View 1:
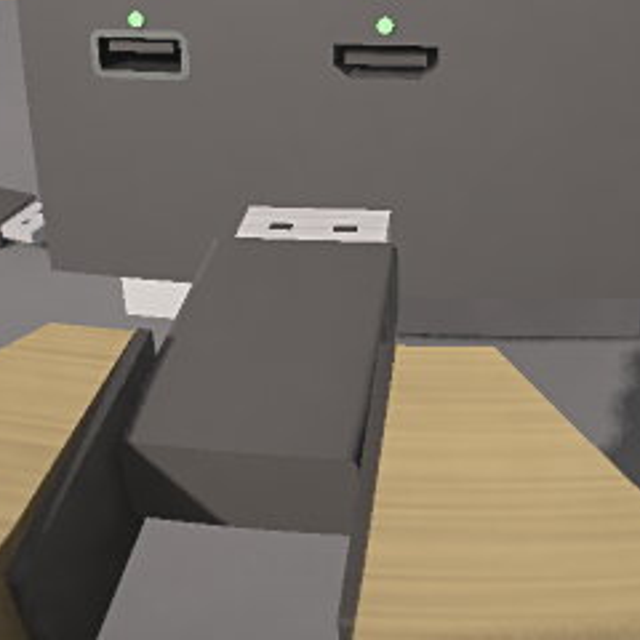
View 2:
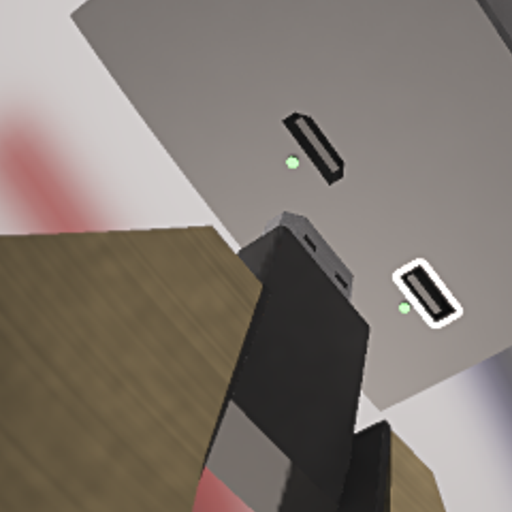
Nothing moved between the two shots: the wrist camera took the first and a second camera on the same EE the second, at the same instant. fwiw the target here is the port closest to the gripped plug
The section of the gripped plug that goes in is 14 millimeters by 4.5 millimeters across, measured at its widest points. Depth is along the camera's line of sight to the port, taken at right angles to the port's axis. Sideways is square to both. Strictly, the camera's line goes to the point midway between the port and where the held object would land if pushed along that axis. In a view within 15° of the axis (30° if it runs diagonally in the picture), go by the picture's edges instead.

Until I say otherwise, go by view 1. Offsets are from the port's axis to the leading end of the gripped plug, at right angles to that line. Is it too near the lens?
No

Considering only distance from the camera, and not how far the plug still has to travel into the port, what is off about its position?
It is too far from the camera

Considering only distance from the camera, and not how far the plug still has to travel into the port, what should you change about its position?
Move it closer to the camera

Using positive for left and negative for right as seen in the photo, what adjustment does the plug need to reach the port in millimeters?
-1.7 mm

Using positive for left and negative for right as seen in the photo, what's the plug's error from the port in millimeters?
+1.7 mm
